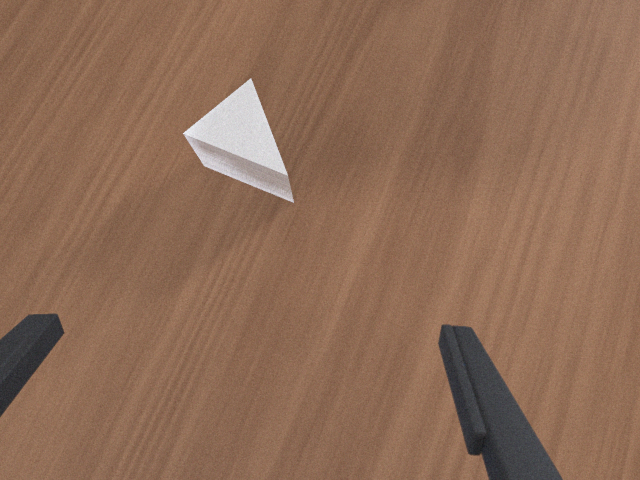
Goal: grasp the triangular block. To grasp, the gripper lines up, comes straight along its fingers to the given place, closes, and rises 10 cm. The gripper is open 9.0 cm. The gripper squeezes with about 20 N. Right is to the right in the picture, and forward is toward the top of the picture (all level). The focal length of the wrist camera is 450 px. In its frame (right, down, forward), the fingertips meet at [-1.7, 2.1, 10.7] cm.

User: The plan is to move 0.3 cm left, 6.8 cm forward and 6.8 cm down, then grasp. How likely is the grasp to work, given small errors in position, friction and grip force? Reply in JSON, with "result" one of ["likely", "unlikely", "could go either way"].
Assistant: {"result": "likely"}

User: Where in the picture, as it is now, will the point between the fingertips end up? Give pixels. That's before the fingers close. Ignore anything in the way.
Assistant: [275, 174]
